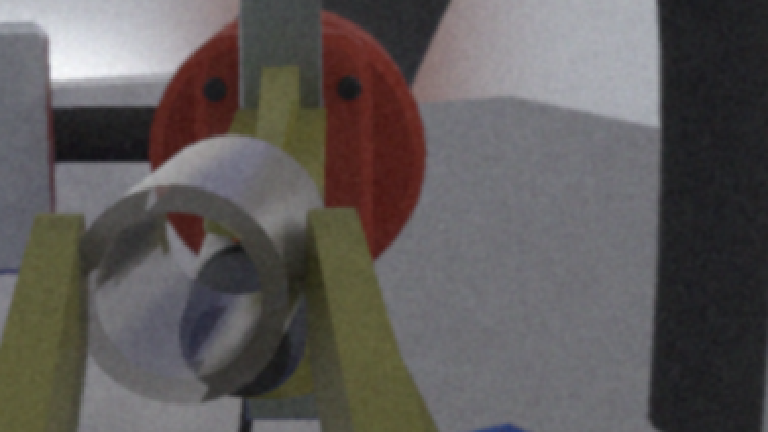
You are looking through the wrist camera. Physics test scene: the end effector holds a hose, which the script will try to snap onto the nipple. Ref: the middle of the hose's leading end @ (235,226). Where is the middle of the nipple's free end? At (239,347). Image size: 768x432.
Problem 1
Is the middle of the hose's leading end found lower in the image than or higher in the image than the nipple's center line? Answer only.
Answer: Higher
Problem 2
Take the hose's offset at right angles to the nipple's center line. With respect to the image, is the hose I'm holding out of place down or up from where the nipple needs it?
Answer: up
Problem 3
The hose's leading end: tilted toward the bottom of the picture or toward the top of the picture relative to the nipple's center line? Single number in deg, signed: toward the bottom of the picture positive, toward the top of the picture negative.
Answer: -1
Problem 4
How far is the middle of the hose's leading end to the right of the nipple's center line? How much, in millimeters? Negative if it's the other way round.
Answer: -0.3
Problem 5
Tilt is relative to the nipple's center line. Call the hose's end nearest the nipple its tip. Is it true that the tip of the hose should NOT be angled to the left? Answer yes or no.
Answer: no
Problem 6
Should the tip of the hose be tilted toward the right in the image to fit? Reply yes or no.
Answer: no
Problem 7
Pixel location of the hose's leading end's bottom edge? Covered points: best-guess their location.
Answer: (235,317)
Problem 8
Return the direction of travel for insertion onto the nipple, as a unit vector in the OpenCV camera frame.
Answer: [0.08, -0.06, 0.99]
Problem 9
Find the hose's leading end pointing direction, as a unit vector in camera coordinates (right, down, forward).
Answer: [0.19, -0.09, 0.98]
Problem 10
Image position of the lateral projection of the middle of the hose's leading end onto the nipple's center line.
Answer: (237,359)
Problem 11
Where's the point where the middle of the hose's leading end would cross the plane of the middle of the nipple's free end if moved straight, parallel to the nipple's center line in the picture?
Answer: (237,218)
